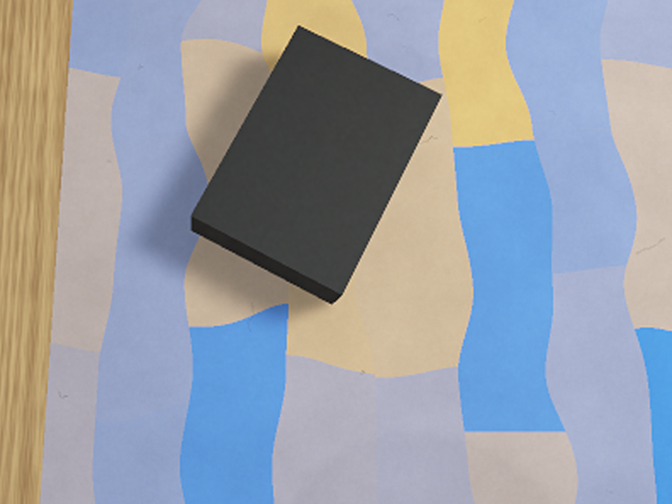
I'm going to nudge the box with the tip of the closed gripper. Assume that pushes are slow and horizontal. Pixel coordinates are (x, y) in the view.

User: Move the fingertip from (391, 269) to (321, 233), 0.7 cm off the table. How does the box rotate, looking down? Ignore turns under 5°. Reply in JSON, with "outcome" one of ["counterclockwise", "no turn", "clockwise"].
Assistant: {"outcome": "clockwise"}

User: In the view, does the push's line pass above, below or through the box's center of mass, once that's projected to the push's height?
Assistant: Below it

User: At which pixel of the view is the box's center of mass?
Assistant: (314, 163)

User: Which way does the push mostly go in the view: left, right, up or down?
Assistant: left
